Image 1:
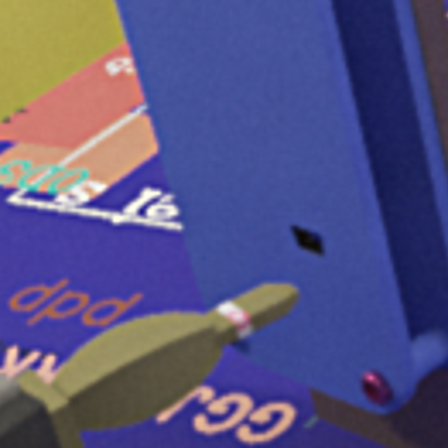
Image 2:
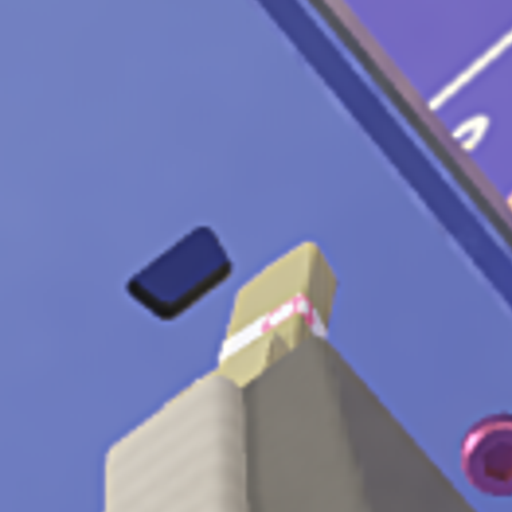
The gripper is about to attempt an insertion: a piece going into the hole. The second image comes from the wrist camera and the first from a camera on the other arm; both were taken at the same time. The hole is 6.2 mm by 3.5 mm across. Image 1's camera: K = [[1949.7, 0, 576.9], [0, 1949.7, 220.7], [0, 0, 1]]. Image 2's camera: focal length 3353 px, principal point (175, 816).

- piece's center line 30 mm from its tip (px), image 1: (85, 396)
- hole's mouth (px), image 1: (308, 241)
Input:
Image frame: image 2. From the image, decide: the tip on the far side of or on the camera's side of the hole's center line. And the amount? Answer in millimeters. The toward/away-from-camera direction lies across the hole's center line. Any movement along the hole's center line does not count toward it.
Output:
camera's side, 4.7 mm
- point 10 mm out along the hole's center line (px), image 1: (253, 276)
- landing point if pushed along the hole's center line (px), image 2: (291, 196)
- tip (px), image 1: (294, 291)
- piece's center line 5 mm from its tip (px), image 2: (285, 309)
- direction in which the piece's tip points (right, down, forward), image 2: [0.15, -0.63, 0.76]
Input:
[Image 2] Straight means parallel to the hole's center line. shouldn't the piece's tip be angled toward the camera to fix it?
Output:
no
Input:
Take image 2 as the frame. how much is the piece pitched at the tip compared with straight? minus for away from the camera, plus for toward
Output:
+7°
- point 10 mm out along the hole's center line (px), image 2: (182, 346)
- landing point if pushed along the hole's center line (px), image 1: (349, 255)
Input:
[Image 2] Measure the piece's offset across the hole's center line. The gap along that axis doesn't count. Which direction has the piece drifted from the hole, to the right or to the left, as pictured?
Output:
It has drifted to the right.
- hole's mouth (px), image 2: (182, 276)
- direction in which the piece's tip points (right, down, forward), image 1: [0.78, -0.41, 0.48]
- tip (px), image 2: (296, 263)
